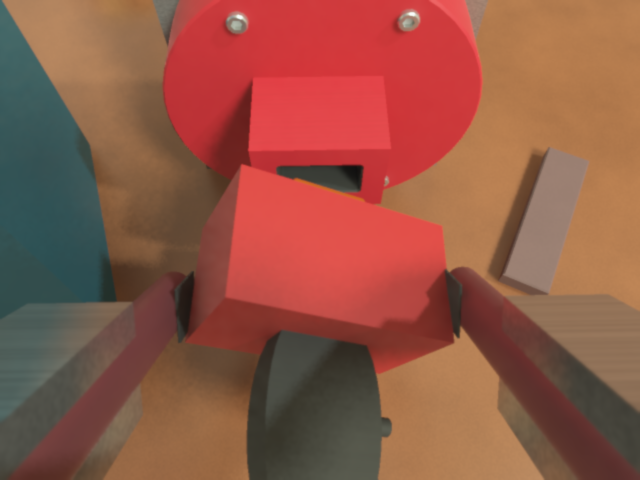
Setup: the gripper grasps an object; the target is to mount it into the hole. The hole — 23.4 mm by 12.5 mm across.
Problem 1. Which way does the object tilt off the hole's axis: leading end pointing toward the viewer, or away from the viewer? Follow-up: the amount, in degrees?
0°

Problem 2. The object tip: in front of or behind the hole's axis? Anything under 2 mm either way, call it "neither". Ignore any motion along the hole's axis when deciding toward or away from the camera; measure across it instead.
behind

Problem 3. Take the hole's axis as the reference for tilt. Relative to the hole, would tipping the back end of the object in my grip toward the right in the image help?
Yes

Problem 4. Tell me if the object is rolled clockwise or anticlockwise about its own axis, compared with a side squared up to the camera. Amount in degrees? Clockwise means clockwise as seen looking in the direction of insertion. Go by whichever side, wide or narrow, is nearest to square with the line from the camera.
clockwise, 26°

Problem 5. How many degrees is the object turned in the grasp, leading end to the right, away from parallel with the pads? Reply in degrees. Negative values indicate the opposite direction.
+2

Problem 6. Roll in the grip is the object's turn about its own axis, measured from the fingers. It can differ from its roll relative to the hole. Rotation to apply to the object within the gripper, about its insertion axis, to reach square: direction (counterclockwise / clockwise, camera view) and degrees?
counterclockwise, 27°

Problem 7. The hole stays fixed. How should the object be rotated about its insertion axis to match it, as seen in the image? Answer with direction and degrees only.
counterclockwise 27 degrees

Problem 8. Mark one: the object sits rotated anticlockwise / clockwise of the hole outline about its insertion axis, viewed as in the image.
clockwise
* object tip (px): (321, 199)
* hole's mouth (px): (320, 179)
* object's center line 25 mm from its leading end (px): (319, 277)
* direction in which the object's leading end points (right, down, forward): [0.02, -0.87, 0.49]
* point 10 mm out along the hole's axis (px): (320, 208)

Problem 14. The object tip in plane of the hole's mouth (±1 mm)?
no
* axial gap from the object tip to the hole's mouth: 5 mm
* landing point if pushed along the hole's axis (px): (320, 185)
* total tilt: 2°
